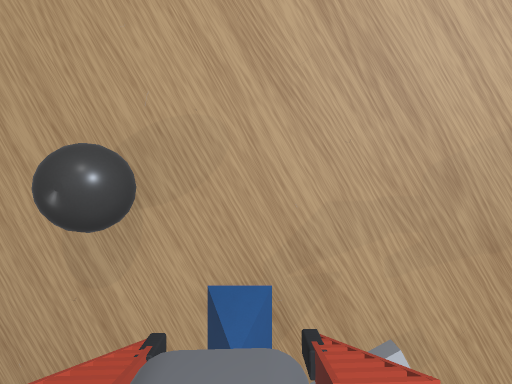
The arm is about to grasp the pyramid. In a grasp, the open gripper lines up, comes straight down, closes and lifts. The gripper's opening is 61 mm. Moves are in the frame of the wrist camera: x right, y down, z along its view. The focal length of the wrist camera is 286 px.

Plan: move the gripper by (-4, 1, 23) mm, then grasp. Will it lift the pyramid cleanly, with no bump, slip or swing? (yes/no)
yes
